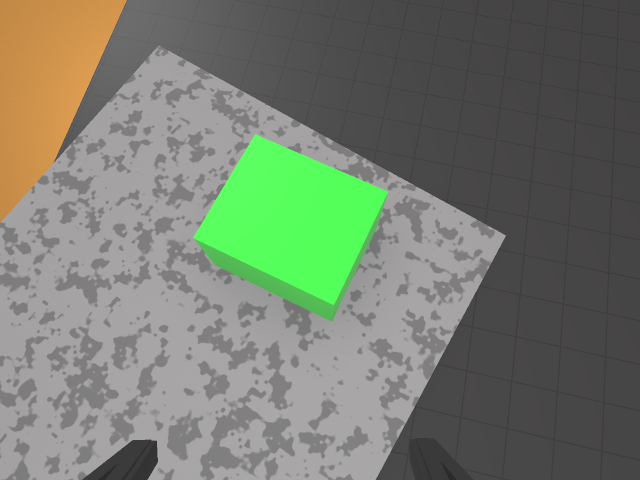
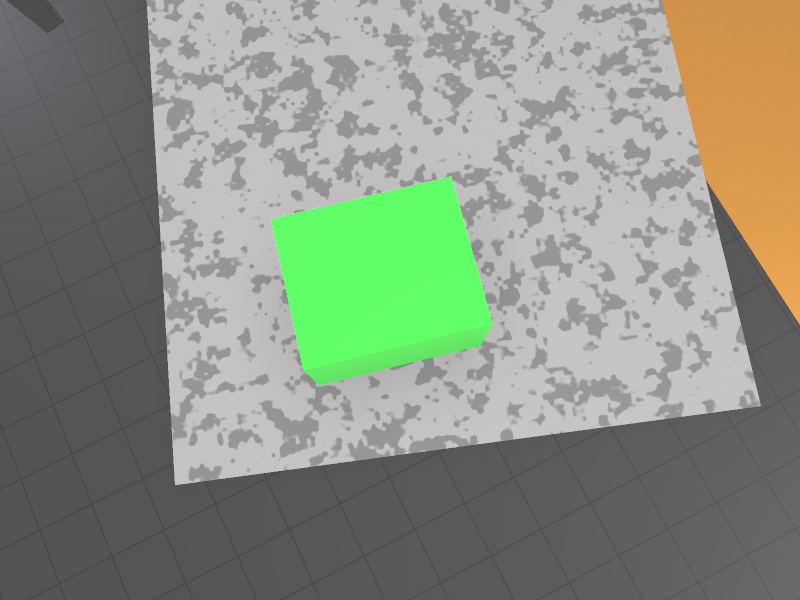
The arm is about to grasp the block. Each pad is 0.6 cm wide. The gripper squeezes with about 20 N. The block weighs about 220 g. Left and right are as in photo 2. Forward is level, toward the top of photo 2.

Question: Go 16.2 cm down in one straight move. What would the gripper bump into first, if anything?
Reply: The table
